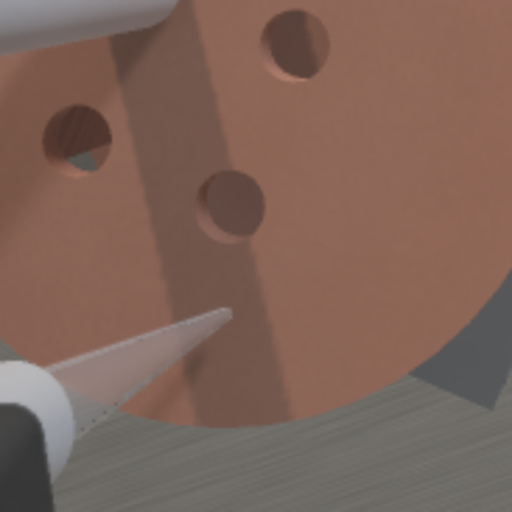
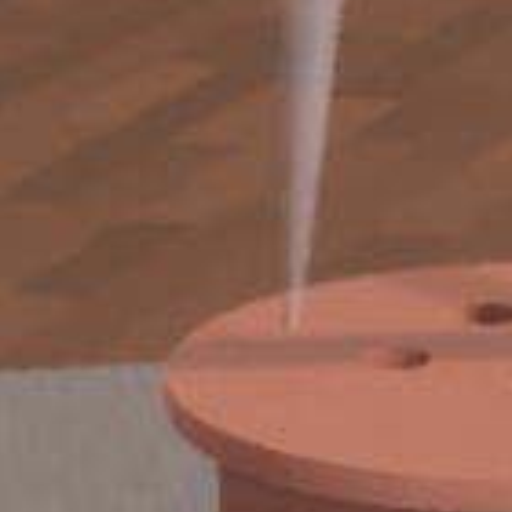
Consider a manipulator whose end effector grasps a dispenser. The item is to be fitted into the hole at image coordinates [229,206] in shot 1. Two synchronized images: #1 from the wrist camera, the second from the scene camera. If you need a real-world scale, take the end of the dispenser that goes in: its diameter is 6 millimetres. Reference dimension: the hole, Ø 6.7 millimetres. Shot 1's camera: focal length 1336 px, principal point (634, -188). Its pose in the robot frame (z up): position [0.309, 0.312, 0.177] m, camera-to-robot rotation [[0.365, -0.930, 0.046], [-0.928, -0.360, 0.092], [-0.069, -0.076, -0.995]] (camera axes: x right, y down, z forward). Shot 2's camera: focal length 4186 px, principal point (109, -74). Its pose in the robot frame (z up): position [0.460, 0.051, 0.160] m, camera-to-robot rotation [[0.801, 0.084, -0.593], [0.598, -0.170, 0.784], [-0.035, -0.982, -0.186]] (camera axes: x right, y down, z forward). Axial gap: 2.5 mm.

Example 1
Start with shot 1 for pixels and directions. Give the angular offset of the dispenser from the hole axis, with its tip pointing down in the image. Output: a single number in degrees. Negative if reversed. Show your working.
Tip at (226, 314)
20 mm back along its center line: (120, 371)
If it were straight, that would be at (126, 393)
The difference has a component of 21.9 px up in the image
At about 13.76 px/mm, that's 21.9 / 13.76 = 1.6 mm
Its tail end leans asin(1.6 / 20) = 5° that way, so its tip points down in the image
=> 5
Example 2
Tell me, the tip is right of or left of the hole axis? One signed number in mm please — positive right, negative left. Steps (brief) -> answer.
Tip at (226, 314), hole at (229, 206)
Gap along the axis ≈ 2.5 mm
Pushed straight in, it lands at (236, 306)
Its miss has a component of 8.7 px right
Scale that way ≈ 10.65 px/mm
Offset = 8.7 / 10.65 = 0.8 mm
=> 0.8
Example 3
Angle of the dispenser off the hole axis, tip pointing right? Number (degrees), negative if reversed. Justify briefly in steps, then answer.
Tip at (226, 314)
20 mm back along its center line: (120, 371)
If it were straight, that would be at (126, 393)
The difference has a component of 6.5 px left
At about 12.98 px/mm, that's 6.5 / 12.98 = 0.5 mm
Its tail end leans asin(0.5 / 20) = 1° that way, so its tip points right
=> 1
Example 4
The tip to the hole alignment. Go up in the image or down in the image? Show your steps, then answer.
Tip at (226, 314), hole at (229, 206)
Gap along the axis ≈ 2.5 mm
Pushed straight in, it lands at (236, 306)
Its miss has a component of 99.3 px down in the image
Scale that way ≈ 11.14 px/mm
Offset = 99.3 / 11.14 = 8.9 mm
=> Up
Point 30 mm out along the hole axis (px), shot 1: (70, 300)
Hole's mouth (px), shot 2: (393, 358)
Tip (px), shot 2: (291, 329)
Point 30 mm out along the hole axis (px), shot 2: (386, 21)
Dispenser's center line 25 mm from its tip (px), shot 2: (307, 49)
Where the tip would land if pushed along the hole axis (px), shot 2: (291, 356)
